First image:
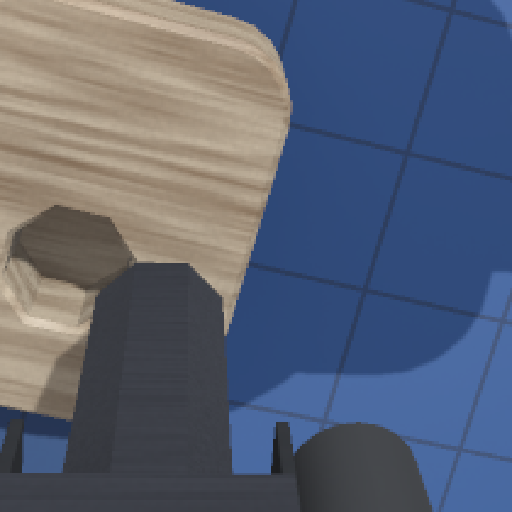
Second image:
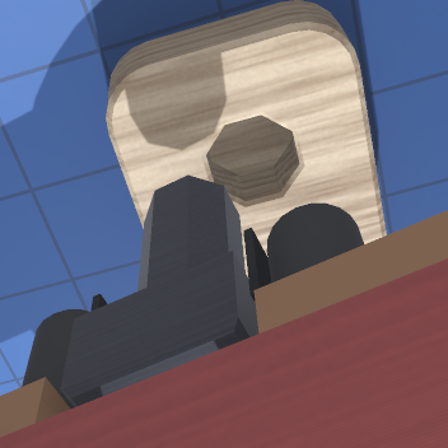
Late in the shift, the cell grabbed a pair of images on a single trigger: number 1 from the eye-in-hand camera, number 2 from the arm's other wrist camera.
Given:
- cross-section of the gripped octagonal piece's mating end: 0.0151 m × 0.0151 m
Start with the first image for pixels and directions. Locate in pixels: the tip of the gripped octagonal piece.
(158, 320)
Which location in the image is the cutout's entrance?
(66, 270)
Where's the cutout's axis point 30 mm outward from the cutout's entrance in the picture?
(14, 430)
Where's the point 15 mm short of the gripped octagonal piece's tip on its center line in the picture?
(152, 408)
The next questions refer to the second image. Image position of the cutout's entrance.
(253, 161)
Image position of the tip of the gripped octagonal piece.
(191, 218)
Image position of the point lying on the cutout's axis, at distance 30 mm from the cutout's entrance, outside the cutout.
(274, 253)
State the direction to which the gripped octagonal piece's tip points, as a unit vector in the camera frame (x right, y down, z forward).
[0.00, -0.57, 0.82]
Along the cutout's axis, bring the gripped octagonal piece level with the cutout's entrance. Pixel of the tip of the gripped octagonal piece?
(189, 190)
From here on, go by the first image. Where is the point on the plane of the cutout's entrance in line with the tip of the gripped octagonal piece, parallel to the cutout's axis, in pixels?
(163, 276)
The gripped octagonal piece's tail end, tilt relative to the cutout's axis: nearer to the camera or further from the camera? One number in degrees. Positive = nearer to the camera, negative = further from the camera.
-2
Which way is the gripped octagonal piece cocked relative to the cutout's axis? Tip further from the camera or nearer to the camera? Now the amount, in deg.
2 degrees nearer
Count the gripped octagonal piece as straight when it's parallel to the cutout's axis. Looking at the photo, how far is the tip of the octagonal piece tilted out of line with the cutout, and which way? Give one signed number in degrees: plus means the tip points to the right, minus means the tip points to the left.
-2°
